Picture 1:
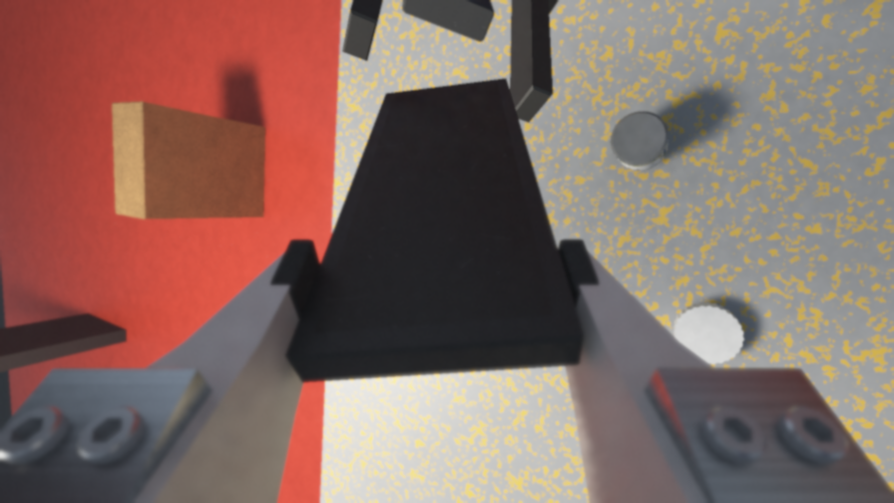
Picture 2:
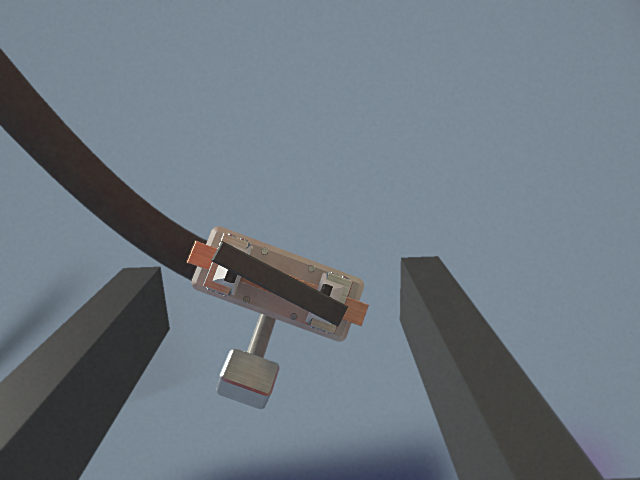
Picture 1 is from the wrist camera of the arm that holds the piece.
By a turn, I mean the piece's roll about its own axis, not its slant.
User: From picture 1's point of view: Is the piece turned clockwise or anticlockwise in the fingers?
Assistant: Anticlockwise
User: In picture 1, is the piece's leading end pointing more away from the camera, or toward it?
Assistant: Away
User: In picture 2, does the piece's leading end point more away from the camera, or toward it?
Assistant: Toward
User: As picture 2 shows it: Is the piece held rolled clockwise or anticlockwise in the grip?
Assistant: Clockwise
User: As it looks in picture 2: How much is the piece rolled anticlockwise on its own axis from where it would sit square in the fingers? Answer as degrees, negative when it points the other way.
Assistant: -7
